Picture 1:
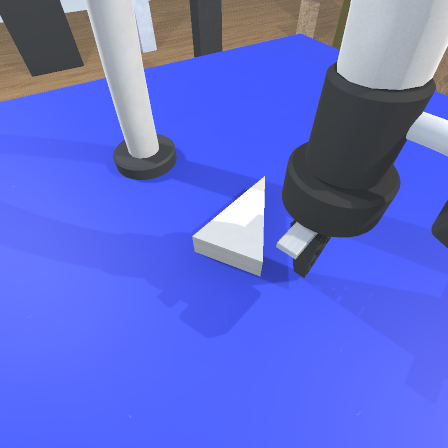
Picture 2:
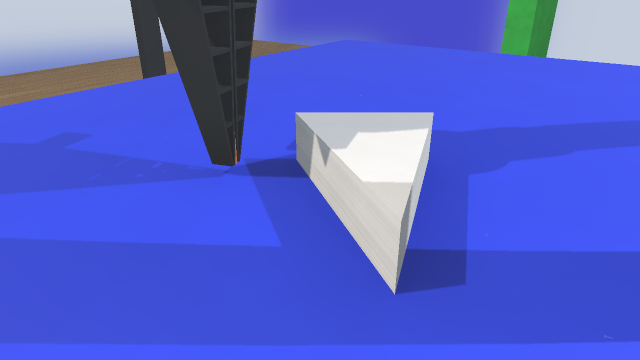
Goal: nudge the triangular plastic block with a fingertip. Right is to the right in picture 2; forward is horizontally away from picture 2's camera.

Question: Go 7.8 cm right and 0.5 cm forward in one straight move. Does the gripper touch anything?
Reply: Yes.
